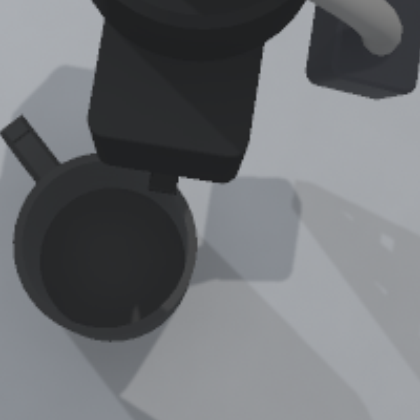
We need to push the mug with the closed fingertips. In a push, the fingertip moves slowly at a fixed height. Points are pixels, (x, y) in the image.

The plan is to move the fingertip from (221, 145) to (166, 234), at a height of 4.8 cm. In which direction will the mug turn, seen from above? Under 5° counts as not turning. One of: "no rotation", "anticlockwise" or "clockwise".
clockwise

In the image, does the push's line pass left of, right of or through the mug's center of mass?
Right of it

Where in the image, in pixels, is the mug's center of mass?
(100, 242)

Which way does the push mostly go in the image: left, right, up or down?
down
